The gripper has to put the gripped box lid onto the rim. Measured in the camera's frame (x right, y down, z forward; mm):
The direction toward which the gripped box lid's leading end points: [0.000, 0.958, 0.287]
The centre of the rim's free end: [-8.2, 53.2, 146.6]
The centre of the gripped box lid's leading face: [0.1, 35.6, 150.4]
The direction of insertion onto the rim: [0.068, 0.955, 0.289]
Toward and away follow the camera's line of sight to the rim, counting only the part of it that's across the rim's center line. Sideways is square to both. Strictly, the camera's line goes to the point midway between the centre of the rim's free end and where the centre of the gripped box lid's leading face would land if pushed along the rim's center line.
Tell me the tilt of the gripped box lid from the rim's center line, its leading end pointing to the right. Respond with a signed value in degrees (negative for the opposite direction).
-4
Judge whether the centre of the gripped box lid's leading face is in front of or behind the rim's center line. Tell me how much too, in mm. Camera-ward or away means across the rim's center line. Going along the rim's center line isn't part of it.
8.0 mm behind
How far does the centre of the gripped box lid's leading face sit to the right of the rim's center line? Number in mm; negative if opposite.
10.0
